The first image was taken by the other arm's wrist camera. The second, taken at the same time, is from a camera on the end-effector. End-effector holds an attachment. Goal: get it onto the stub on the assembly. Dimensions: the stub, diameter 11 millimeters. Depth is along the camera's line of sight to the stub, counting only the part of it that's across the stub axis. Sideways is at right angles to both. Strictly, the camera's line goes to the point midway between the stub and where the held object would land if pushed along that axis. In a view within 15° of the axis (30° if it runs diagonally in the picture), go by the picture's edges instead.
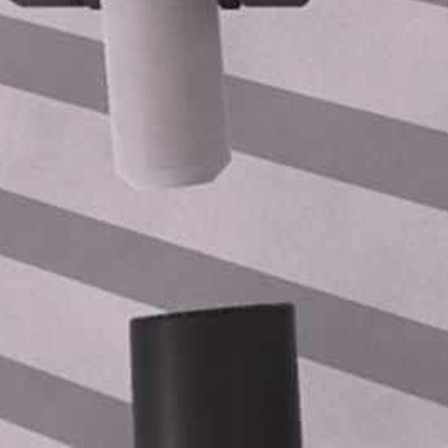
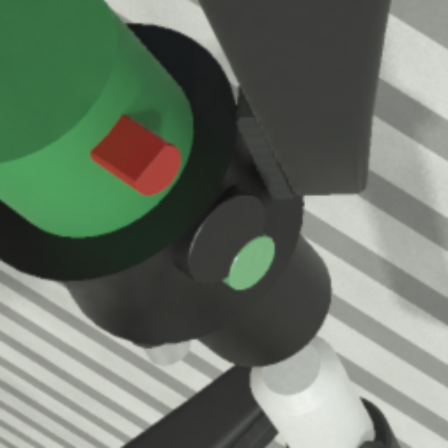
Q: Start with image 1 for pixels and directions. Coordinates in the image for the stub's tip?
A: (175, 185)
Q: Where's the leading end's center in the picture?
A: (213, 309)
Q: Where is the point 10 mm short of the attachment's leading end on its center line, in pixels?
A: (218, 413)
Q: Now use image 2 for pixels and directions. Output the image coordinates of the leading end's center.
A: (265, 300)
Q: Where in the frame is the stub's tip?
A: (291, 367)
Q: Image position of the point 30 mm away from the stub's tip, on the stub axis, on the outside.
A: (219, 251)
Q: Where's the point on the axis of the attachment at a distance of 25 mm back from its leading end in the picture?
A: (169, 211)
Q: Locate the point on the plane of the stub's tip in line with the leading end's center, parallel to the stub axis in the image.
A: (292, 346)
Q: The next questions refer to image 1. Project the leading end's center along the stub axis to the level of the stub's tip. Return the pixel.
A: (202, 181)
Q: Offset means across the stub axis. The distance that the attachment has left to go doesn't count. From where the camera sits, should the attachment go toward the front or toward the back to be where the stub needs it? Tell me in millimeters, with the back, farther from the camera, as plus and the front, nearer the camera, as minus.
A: -1.1 mm
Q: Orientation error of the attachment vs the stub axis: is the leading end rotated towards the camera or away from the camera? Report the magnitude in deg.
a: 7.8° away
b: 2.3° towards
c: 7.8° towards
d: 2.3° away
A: a
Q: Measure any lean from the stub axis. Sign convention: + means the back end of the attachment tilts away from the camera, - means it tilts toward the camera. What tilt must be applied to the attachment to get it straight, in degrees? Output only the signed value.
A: +7.8
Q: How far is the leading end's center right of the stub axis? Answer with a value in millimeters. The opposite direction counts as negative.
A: 2.5
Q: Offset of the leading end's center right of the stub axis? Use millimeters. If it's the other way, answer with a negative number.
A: 2.5
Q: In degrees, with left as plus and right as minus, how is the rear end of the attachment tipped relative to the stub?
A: +2.3°
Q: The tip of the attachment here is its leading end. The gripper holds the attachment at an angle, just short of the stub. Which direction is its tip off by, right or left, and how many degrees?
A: Right, 2.3 degrees
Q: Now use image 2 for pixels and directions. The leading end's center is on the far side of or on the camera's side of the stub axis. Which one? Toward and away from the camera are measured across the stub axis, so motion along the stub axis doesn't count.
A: Far side
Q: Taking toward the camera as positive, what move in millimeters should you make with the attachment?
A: 2.4 mm
